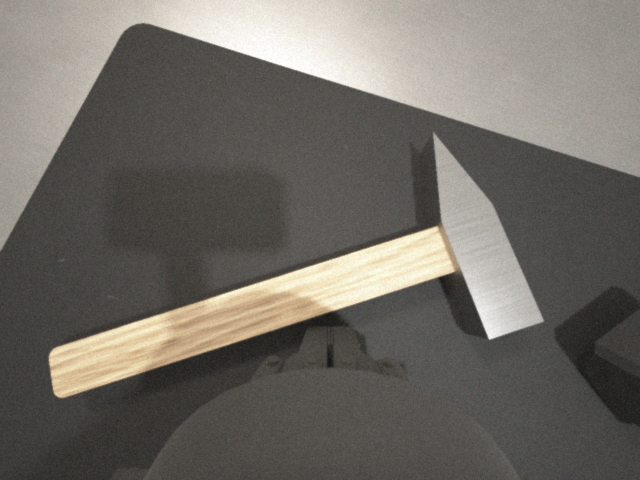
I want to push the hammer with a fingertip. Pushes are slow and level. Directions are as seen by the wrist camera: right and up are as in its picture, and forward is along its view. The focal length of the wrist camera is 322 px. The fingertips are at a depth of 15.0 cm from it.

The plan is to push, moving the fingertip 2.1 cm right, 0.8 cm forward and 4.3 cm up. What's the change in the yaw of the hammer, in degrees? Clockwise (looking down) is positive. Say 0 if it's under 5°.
34

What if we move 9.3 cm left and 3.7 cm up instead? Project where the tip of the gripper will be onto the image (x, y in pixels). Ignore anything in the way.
(131, 258)

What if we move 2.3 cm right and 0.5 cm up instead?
(379, 326)

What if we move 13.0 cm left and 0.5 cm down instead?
(52, 347)
